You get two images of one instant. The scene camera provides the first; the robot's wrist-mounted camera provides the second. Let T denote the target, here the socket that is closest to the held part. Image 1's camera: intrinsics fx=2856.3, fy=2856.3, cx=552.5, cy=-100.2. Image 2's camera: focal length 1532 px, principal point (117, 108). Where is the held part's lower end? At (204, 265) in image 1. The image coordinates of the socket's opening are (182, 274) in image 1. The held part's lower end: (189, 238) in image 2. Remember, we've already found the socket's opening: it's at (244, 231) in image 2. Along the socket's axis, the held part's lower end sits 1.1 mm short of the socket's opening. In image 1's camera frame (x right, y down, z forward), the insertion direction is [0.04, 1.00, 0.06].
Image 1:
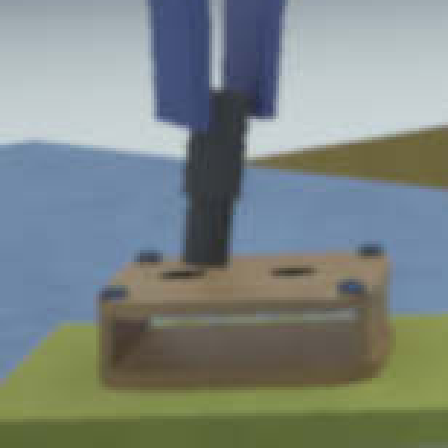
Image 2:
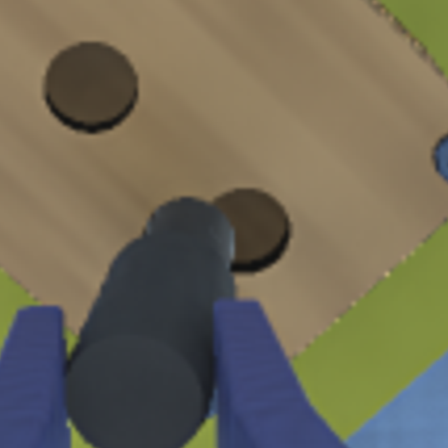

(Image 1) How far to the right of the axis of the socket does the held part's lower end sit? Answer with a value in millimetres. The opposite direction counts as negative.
5.4
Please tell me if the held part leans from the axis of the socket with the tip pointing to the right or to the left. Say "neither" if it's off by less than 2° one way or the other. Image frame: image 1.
left
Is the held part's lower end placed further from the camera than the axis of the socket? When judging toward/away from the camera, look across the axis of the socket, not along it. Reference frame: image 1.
yes
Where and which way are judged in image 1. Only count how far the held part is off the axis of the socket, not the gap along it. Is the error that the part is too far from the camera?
Yes
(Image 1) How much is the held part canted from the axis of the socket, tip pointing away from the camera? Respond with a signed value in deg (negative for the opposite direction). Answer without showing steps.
-6
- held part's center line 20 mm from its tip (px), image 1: (213, 182)
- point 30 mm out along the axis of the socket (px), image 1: (176, 149)
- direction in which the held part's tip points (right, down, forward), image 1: [-0.09, 0.99, -0.06]
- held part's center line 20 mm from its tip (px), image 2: (166, 305)
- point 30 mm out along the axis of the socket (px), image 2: (267, 336)
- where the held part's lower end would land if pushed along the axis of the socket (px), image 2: (189, 235)
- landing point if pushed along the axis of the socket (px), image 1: (204, 270)
